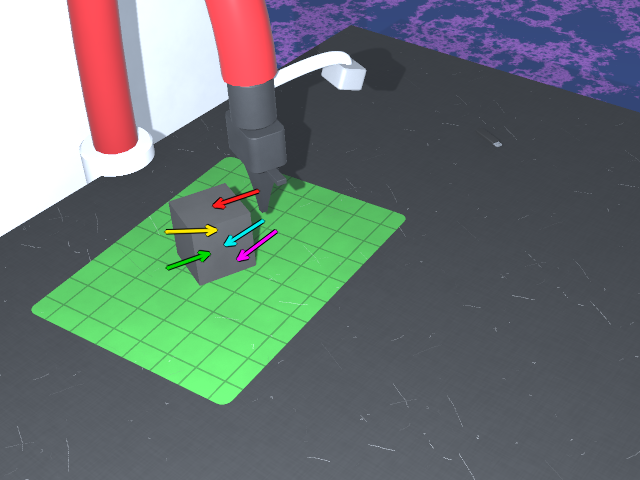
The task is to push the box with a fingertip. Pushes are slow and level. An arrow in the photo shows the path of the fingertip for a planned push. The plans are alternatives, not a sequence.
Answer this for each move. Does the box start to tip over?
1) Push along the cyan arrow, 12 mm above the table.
No
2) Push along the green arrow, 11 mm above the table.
No
